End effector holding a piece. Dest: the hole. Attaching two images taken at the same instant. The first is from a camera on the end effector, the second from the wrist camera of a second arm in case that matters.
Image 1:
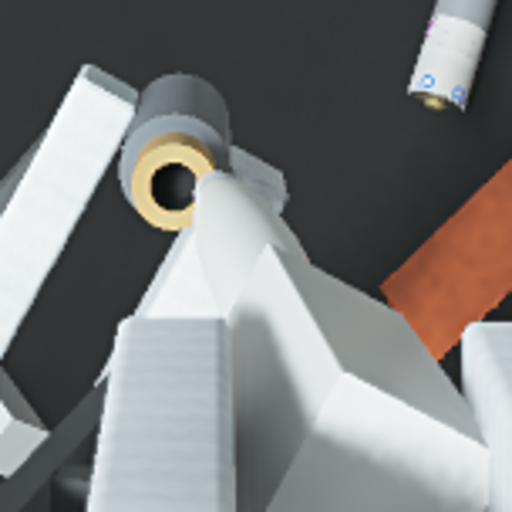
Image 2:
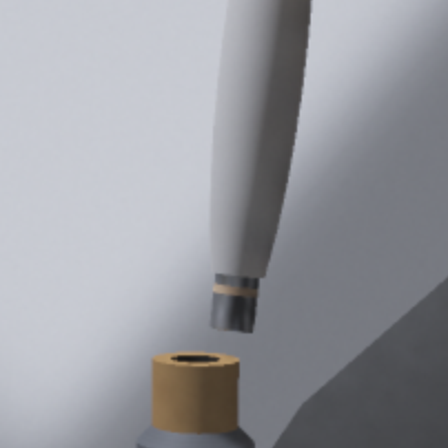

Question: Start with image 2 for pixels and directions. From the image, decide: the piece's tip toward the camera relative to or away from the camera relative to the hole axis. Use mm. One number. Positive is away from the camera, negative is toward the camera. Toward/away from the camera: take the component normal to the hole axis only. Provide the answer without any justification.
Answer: 2.2
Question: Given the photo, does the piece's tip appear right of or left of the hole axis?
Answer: Right
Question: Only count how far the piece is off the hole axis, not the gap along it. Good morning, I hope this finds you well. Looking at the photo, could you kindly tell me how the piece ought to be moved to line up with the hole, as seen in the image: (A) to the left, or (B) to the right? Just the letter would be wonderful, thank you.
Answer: A
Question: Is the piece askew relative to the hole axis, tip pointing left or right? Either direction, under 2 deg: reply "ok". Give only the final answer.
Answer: Left
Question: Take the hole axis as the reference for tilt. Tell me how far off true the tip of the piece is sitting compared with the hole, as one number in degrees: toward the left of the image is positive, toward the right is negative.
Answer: 6.3°
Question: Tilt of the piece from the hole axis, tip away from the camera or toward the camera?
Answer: Toward
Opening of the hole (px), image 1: (174, 187)
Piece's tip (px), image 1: (216, 193)
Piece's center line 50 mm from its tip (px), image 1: (304, 361)
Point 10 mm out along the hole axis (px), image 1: (171, 210)
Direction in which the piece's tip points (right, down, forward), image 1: [-0.09, -0.03, 1.00]
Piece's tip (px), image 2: (231, 329)
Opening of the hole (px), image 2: (195, 358)
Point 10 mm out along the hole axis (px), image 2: (196, 253)
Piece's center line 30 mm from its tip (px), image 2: (267, 22)
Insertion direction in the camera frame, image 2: [0.00, 1.00, 0.02]
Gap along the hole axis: 2.5 mm
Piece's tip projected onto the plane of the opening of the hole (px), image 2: (231, 355)
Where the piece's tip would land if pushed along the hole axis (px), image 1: (216, 187)
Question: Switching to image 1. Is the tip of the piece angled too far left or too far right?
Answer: Too far left
